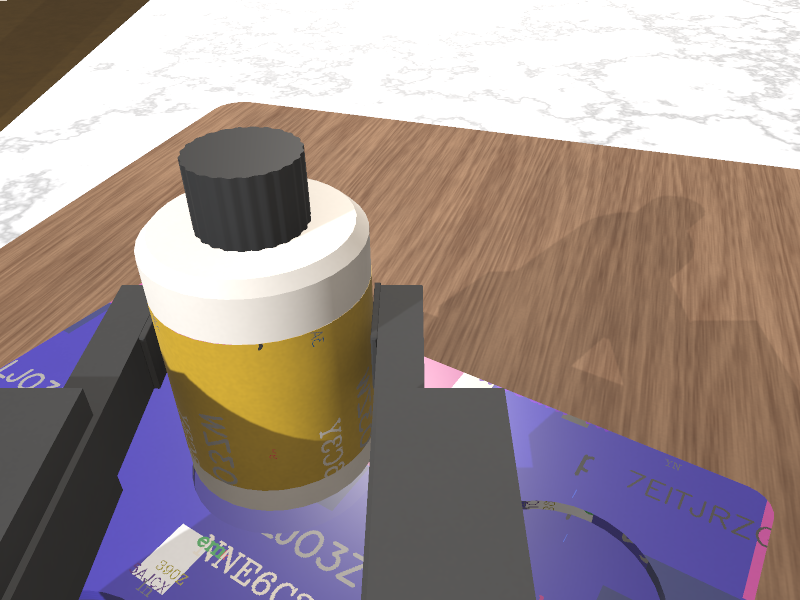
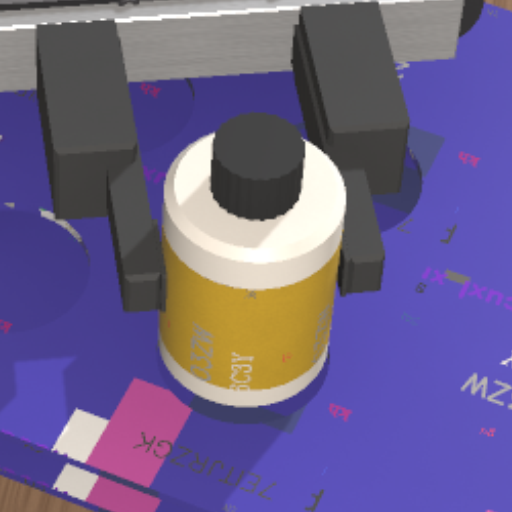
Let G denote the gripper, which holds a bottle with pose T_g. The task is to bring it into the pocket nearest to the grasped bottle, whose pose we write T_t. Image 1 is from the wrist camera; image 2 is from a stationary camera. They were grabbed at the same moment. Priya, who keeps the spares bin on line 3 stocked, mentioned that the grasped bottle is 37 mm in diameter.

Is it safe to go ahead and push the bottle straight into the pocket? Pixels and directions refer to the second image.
Yes. It's lined up and straight, so push it straight in.
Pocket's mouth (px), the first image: (287, 454)
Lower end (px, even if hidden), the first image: (287, 440)
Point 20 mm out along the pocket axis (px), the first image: (276, 382)
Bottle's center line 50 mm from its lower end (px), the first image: (253, 226)
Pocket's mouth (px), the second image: (243, 354)
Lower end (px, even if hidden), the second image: (242, 344)
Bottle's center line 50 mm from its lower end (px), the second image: (255, 190)
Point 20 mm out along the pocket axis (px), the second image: (247, 296)
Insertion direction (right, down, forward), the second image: [-0.06, 0.60, 0.80]
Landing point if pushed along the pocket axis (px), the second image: (241, 355)
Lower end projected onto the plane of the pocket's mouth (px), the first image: (289, 453)
